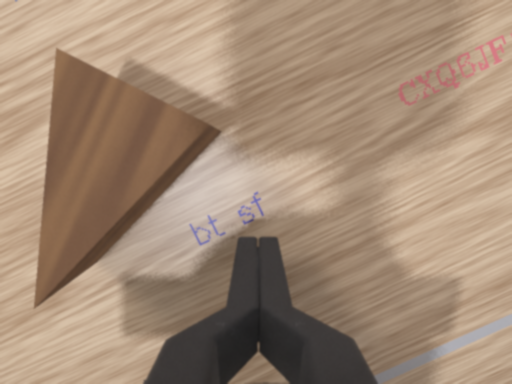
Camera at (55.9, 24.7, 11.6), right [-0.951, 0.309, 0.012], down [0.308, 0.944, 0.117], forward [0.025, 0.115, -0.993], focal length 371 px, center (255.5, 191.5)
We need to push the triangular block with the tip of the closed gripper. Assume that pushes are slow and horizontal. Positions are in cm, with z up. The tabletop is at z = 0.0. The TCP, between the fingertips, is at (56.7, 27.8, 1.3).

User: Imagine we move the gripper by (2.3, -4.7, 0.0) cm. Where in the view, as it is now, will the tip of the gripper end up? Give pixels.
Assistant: (124, 127)

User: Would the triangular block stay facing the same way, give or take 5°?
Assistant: No
